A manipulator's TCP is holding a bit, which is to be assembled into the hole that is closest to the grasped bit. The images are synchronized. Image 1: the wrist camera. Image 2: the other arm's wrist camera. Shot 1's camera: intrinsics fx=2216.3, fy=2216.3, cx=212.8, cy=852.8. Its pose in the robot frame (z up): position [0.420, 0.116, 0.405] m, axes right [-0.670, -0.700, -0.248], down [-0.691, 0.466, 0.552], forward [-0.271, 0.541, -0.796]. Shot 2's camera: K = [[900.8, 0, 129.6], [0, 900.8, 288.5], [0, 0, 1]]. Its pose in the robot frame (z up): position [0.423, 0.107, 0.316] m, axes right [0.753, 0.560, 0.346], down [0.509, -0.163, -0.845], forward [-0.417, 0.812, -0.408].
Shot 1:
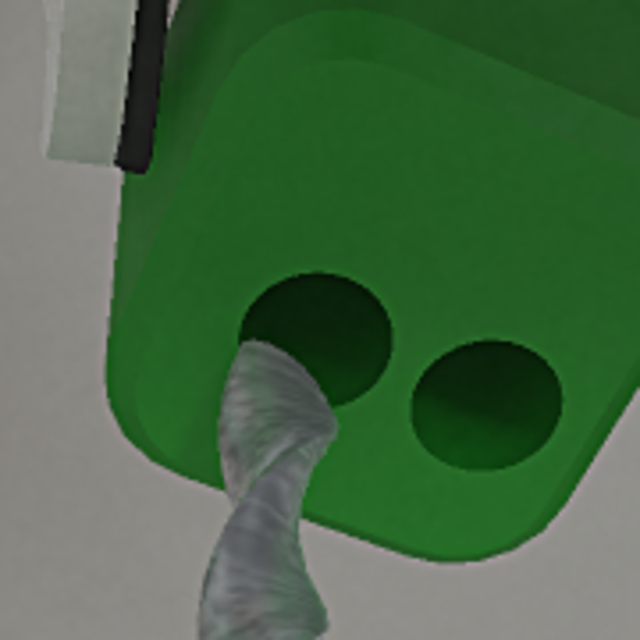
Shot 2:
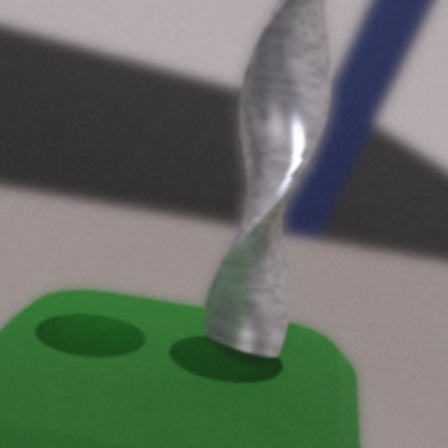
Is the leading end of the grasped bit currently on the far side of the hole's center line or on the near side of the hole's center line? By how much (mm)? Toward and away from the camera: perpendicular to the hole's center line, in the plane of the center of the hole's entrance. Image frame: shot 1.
2.2 mm to the far side

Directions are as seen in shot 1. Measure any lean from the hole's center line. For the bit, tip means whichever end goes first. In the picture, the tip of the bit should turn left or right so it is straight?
left

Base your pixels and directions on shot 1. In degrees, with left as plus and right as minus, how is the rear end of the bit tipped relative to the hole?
+3°

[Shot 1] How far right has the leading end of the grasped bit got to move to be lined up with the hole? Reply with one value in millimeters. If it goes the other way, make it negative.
2.0

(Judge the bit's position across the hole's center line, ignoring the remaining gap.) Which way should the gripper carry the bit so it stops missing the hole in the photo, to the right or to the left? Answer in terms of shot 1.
It should carry it to the right.

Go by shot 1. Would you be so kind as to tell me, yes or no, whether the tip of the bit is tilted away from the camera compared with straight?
No

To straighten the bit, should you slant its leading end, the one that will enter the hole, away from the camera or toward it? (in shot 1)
away

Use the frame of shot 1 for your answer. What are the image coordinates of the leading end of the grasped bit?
(282, 380)

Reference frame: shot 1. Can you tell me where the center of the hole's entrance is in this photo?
(315, 343)

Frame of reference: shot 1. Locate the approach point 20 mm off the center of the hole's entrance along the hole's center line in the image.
(323, 547)

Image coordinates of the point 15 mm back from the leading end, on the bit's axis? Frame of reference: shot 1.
(270, 542)

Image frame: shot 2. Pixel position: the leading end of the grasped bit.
(240, 343)

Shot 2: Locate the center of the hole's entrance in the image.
(225, 357)

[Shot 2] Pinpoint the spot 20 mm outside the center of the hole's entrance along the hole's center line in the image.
(262, 99)

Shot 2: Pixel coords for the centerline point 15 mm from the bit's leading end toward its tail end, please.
(273, 159)

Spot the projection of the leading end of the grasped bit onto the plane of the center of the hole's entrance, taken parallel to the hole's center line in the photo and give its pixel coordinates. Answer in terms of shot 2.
(240, 346)

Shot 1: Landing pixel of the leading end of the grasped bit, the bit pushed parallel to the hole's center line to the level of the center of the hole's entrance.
(282, 378)

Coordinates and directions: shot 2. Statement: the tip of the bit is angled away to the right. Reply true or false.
false

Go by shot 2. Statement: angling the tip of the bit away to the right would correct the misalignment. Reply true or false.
true
